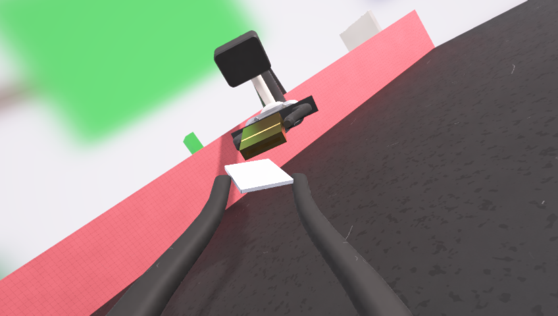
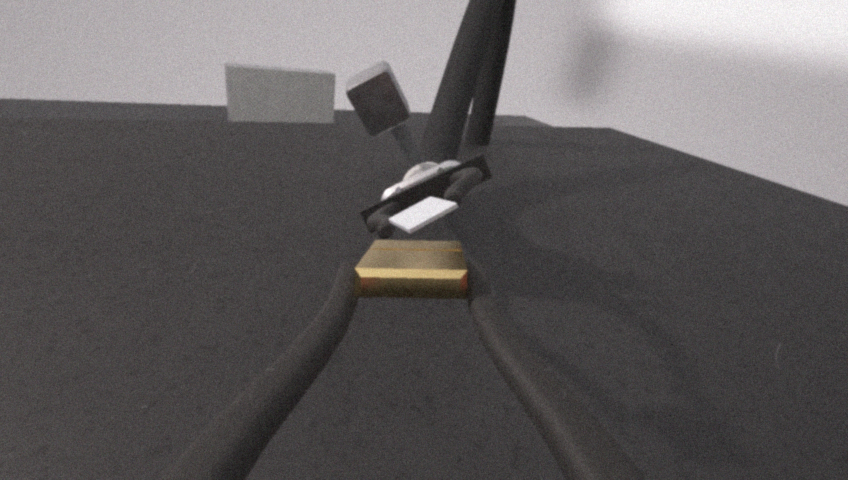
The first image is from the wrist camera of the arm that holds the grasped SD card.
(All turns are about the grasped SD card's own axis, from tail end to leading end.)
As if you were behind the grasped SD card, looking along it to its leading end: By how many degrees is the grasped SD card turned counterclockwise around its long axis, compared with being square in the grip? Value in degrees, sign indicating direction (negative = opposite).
2
